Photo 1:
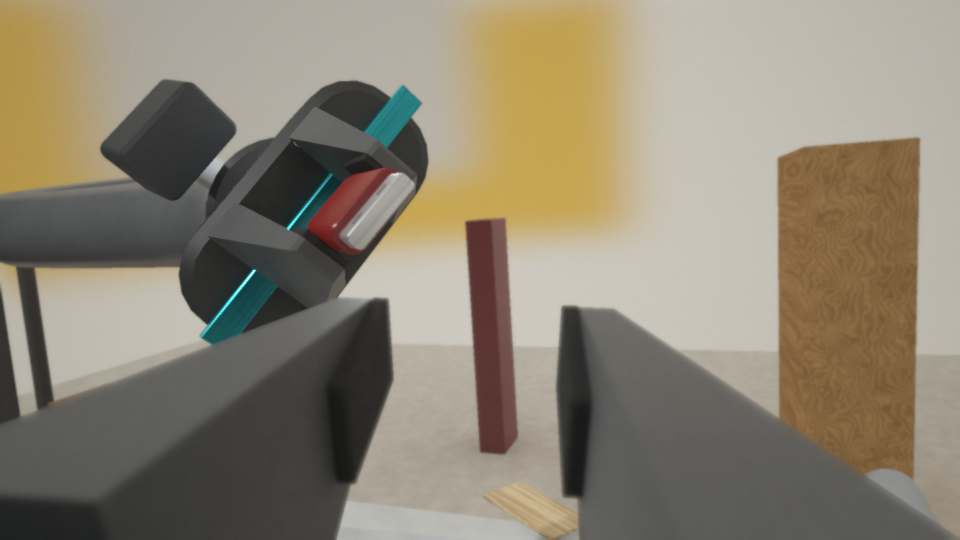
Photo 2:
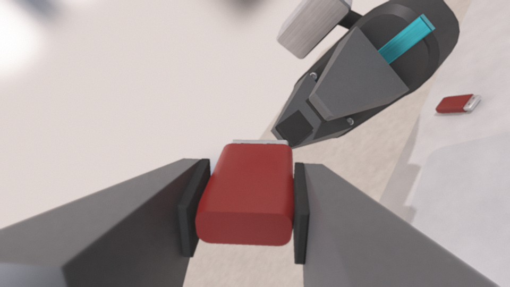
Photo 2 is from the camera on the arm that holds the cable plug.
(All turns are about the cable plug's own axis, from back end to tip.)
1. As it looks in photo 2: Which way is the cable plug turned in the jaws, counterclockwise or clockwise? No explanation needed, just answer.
Counterclockwise
